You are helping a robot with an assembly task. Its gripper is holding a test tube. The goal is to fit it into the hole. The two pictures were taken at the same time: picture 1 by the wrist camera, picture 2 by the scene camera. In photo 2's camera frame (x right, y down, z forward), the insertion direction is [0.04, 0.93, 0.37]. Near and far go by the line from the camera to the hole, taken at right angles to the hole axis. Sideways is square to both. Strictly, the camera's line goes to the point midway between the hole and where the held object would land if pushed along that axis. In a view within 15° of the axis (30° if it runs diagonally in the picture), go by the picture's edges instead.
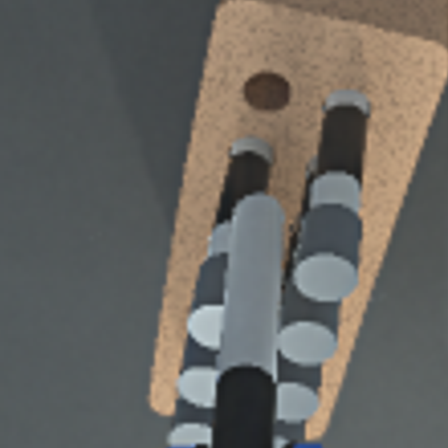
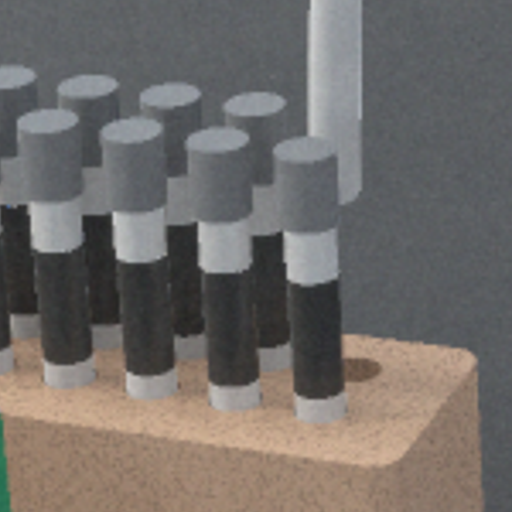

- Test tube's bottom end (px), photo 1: (259, 212)
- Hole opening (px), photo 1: (267, 92)
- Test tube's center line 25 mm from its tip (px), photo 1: (250, 315)
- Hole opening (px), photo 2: (355, 370)
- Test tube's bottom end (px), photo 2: (334, 194)
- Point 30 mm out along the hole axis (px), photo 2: (345, 200)
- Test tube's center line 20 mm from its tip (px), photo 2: (335, 80)
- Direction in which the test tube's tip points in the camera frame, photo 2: [-0.02, 0.89, 0.45]
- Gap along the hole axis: 32 mm
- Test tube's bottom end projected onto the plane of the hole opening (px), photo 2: (344, 377)
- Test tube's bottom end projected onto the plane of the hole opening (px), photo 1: (282, 98)

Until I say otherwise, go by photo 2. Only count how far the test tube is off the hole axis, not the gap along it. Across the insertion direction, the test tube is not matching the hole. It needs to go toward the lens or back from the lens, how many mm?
Back from the lens, 2 mm.

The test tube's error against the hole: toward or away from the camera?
Toward

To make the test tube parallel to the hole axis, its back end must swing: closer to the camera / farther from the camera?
Farther

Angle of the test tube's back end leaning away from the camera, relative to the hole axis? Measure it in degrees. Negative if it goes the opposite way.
-5

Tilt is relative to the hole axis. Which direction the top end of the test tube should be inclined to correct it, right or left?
It should be inclined to the left.

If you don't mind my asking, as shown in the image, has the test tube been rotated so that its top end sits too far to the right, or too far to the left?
Its top end sits 3° too far to the right.
